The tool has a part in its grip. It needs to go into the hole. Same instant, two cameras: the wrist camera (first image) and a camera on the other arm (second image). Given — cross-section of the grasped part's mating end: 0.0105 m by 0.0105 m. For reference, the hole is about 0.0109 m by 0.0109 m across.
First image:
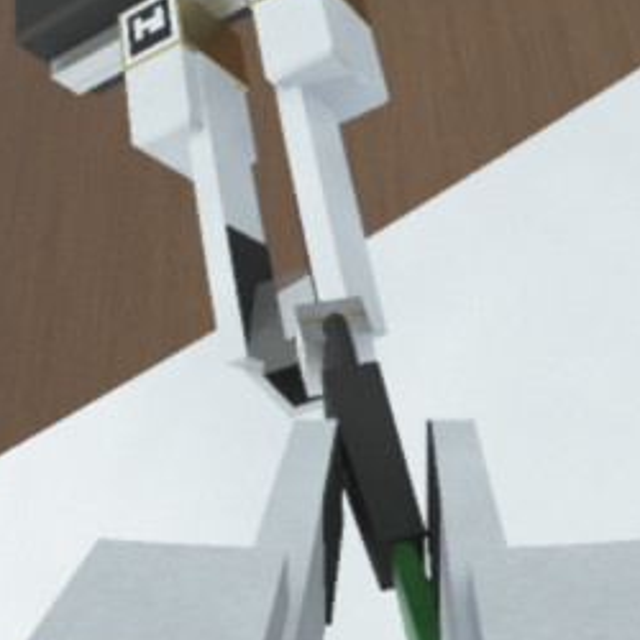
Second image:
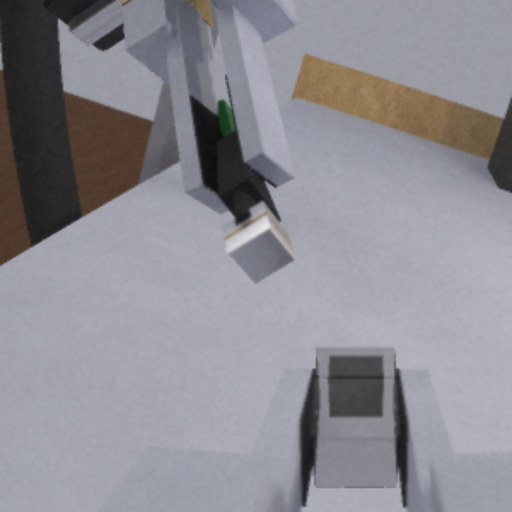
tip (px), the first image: x=328, y=325
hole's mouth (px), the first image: x=302, y=383
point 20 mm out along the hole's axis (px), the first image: x=295, y=469
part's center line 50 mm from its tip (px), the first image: x=404, y=566
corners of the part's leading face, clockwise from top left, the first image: x=294, y=304, x=358, y=295, x=360, y=345, x=299, y=354
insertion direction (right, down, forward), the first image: [0.00, -0.55, 0.84]
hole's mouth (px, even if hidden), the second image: x=356, y=374
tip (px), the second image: x=262, y=256
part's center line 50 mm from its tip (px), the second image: x=236, y=149
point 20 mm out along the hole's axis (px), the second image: x=357, y=313
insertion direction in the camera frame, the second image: [0.00, 0.46, -0.89]
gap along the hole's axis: 12 mm
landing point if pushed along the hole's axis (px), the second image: x=254, y=293
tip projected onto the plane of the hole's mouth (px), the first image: x=331, y=273
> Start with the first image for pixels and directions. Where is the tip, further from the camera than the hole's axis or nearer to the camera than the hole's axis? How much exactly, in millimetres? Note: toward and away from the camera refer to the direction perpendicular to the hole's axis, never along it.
nearer, 29 mm
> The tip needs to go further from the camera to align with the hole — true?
yes
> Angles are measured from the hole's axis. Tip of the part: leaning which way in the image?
Left
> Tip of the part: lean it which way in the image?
Right
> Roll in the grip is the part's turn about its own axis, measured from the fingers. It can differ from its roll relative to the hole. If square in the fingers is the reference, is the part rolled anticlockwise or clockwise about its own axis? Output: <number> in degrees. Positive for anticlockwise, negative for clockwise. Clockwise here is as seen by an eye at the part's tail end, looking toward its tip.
1
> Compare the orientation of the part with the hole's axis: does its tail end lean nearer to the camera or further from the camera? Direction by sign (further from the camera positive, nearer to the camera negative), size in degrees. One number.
-10
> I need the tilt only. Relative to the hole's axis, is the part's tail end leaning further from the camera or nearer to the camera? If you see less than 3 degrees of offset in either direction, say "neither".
nearer
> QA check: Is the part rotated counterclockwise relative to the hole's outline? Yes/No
No
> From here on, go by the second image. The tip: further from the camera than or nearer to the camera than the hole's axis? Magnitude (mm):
nearer, 19 mm
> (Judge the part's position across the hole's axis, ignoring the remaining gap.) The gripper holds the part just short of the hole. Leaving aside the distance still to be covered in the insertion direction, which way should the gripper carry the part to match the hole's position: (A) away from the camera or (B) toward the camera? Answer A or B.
A
